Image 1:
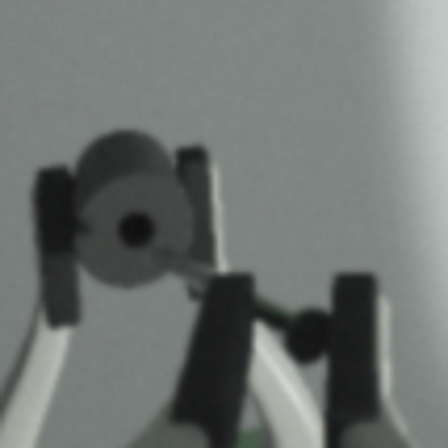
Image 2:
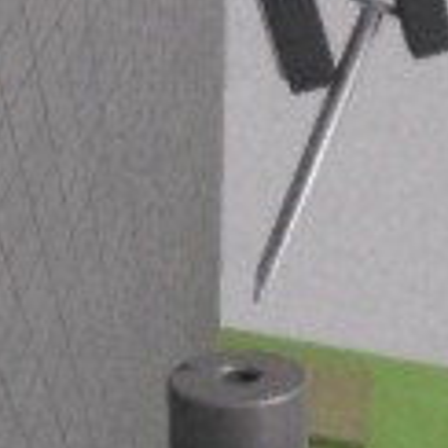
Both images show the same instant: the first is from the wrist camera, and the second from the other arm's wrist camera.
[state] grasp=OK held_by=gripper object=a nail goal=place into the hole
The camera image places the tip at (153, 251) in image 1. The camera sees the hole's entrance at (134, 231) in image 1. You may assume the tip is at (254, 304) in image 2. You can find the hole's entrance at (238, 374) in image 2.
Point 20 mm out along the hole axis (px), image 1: (144, 282)

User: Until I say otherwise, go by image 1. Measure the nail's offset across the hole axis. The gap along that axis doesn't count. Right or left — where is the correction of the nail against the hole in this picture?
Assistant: Left

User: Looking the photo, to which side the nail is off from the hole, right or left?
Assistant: Right
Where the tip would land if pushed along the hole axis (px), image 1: (148, 230)
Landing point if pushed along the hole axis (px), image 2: (254, 375)
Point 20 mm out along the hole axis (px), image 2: (238, 212)
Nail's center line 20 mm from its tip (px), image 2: (317, 148)
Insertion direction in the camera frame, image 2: [-0.01, 0.98, 0.18]

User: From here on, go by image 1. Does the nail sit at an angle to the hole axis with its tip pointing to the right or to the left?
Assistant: Left

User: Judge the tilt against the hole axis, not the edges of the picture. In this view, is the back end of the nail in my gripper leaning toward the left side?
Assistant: No
